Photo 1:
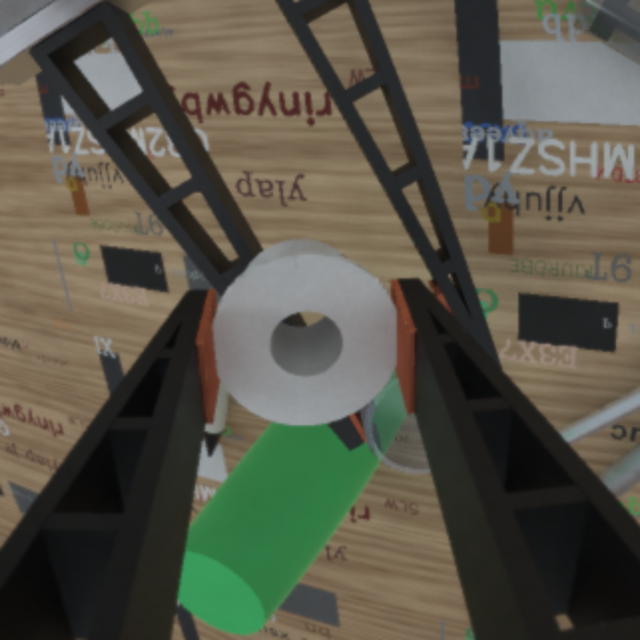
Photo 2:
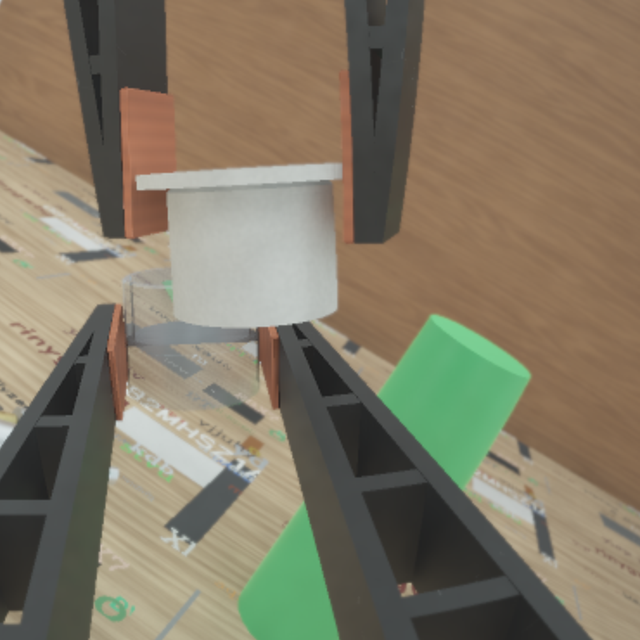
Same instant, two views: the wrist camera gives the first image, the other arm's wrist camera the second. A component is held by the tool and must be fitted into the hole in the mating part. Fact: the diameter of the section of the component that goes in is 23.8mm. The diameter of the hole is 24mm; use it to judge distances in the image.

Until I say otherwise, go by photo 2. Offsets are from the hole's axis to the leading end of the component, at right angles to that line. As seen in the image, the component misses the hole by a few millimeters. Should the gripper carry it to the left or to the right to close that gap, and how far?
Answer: To the left, 11 mm

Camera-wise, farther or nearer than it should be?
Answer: Nearer

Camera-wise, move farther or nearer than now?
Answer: Farther

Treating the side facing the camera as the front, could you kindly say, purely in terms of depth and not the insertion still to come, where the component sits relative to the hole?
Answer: In front of it
